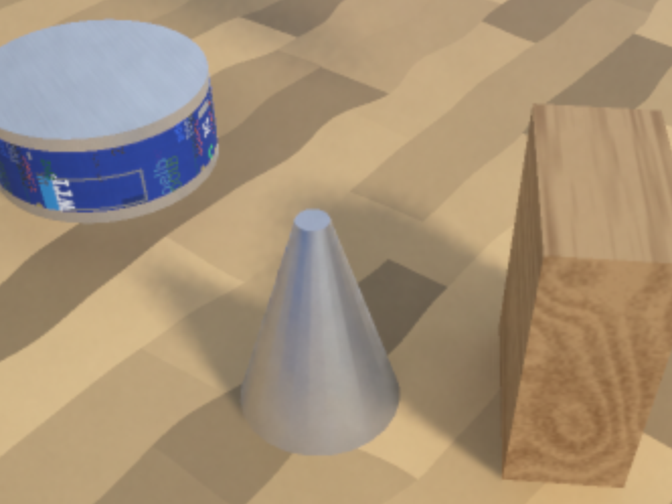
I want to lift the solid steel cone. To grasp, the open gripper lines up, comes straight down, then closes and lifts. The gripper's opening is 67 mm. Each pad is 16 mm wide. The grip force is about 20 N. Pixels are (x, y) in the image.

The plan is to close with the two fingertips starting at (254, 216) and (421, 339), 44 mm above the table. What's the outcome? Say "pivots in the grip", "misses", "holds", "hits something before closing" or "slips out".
holds
